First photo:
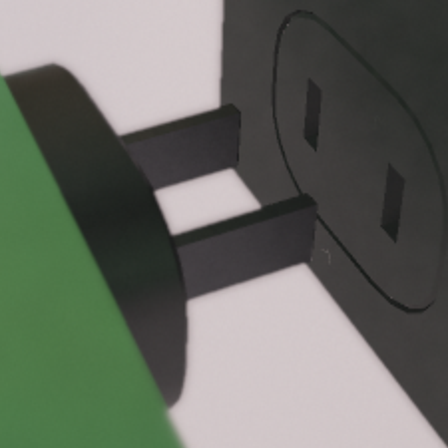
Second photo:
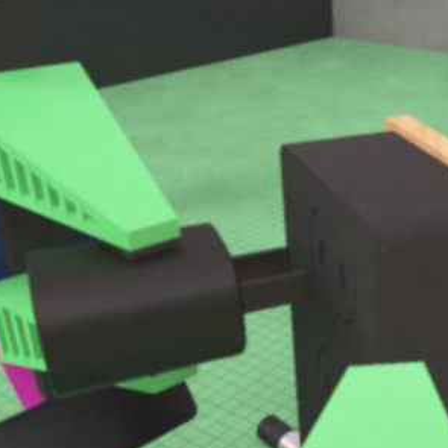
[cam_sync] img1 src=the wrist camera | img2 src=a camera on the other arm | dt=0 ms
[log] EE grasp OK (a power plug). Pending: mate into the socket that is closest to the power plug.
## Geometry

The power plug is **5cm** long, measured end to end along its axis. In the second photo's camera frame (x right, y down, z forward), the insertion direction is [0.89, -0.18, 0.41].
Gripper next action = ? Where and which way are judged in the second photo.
It's lined up and straight, so guide it straight in.

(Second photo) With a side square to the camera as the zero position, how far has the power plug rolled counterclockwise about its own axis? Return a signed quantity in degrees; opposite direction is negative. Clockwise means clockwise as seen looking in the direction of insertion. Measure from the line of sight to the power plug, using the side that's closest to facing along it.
-27
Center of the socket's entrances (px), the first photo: (350, 157)
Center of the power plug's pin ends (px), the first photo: (273, 178)
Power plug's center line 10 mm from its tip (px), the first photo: (167, 210)
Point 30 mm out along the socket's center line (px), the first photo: (27, 256)
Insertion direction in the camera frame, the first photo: [0.94, -0.23, 0.26]
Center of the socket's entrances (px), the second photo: (331, 265)
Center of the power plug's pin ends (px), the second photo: (299, 272)
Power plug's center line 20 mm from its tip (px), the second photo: (202, 291)
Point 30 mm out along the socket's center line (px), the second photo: (188, 292)
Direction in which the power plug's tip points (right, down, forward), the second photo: [0.90, -0.19, 0.40]
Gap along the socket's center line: 7 mm
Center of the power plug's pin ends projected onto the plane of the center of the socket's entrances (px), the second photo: (332, 265)
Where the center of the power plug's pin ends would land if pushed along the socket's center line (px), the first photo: (348, 155)
